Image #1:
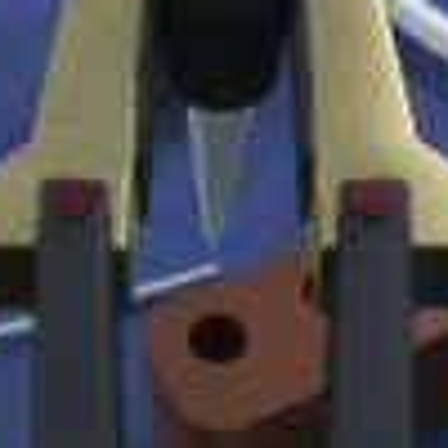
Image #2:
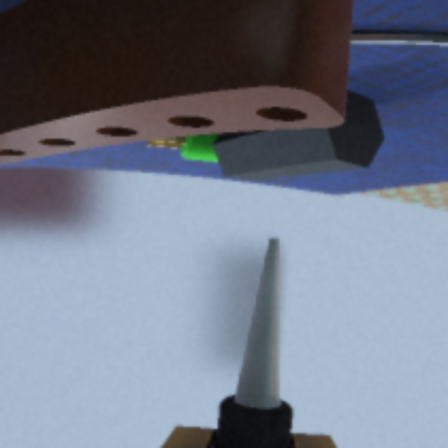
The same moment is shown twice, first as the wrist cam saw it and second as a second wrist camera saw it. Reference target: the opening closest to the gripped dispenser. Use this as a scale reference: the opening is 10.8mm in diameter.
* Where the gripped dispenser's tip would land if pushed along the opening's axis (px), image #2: [284, 115]
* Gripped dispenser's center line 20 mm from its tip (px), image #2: [264, 332]
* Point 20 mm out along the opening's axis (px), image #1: [217, 269]
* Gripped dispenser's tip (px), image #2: [274, 238]
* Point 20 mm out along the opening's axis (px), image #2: [274, 205]
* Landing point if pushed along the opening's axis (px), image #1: [214, 335]
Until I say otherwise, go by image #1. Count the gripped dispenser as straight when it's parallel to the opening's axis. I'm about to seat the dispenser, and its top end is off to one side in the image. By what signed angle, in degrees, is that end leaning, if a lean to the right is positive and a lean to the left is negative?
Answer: 2.0°
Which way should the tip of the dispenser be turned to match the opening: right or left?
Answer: Right
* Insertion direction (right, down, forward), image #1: [0.00, 0.78, 0.63]
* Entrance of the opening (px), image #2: [281, 114]
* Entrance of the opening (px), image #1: [218, 338]
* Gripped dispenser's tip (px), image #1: [213, 239]
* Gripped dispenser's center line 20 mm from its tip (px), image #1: [217, 152]
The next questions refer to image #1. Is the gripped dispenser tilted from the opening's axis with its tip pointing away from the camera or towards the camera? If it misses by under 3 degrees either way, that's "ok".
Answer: ok
